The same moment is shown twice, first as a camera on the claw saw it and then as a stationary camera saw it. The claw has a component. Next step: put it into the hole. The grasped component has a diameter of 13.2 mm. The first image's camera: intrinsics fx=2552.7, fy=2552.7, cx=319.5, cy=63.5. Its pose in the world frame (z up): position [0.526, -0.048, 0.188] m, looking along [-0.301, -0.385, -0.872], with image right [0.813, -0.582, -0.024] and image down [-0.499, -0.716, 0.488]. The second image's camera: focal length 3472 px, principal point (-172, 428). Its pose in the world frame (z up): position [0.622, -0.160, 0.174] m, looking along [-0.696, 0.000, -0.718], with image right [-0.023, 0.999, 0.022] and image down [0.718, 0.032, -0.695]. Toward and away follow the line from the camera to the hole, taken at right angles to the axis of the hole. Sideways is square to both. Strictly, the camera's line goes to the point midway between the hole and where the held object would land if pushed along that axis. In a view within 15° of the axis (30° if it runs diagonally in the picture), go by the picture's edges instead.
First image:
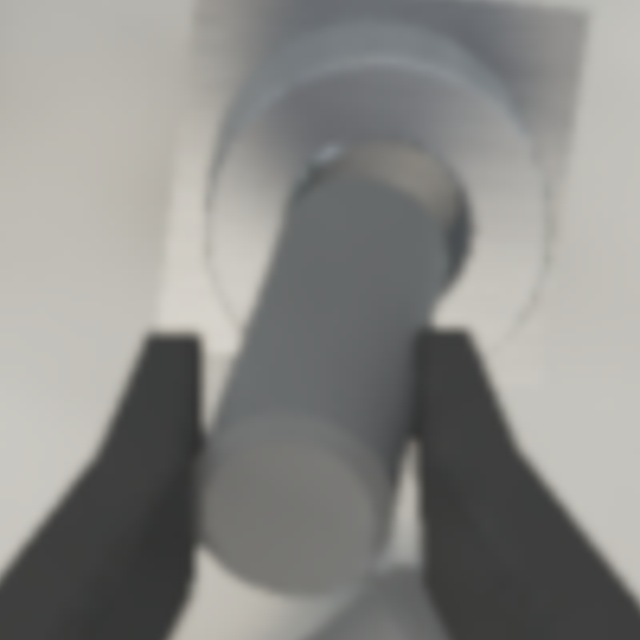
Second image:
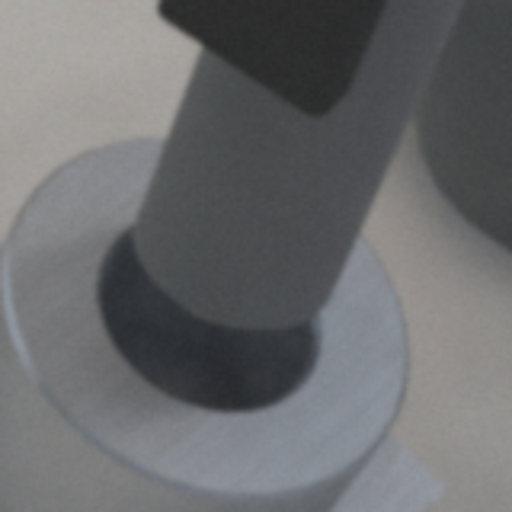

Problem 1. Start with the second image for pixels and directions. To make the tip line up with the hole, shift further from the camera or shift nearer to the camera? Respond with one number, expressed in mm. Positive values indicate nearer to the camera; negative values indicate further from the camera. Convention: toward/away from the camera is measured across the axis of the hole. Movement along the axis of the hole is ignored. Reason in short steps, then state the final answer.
The second image: tip at (228, 268), hole at (210, 310)
The first image: tip at (362, 248), hole at (378, 231)
Let g be the gap along the axis, d the offset away from the second image's camera, and s the offset to the right in the second image
s ≈ -0.4 mm
In the second image it looks 2.9 mm out along the axis: 0.63 g + 0.78 d = 2.9
In the first image it looks -1.4 mm across the axis (right is positive): -1.0 d - 0.01 s = -1.4
Solving: g = 2.9 mm, d = 1.4 mm
Answer: 1.4
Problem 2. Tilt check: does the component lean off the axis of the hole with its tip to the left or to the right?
Right
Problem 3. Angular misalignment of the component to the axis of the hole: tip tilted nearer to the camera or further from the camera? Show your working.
Tip at (228, 268)
10 mm back along its center line: (276, 152)
If it were straight, that would be at (285, 179)
The difference has a component of 20.7 px further from the camera
At about 12.48 px/mm, that's 20.7 / 12.48 = 1.7 mm
Its back end leans asin(1.7 / 10) = 10° that way, so its tip points nearer to the camera
Answer: Nearer
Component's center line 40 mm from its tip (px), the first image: (289, 511)
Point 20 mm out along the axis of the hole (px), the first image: (388, 304)
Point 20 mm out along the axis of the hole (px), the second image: (325, 129)
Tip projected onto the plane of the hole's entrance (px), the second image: (213, 292)
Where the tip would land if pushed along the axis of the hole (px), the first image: (361, 239)
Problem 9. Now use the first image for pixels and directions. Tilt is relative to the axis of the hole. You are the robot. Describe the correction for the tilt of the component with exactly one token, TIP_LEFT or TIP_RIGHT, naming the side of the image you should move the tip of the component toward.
TIP_LEFT
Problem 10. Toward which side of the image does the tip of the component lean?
Right
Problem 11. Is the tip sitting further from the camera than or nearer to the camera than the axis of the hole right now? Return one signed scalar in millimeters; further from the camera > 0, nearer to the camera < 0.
0.5
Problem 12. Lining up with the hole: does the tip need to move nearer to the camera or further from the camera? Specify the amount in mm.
Nearer, 0.5 mm
